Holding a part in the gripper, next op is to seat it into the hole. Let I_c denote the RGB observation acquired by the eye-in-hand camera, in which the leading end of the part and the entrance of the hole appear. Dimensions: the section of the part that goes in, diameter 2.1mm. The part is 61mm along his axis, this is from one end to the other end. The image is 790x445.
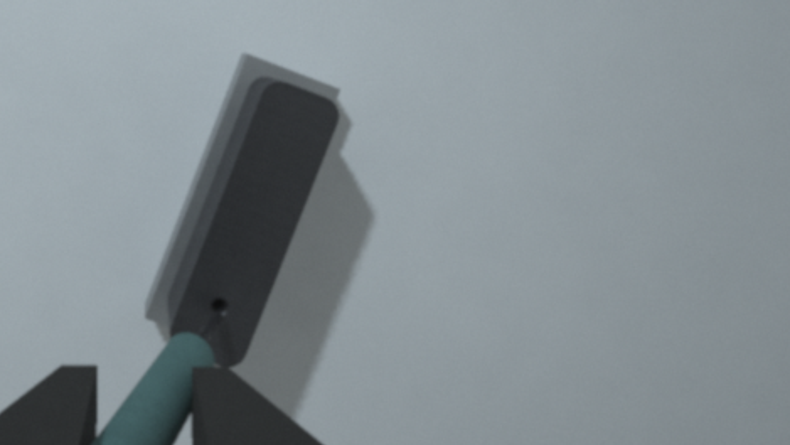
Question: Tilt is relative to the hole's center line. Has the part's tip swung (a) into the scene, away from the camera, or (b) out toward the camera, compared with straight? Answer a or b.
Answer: a
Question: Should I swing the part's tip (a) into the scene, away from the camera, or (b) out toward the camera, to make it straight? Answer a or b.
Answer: b
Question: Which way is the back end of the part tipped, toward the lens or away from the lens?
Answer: Toward the lens
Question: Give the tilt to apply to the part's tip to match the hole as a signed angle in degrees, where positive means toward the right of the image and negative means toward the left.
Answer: -20°
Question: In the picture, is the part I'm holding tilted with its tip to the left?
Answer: No
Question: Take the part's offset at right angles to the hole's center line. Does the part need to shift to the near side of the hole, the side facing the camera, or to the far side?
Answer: near
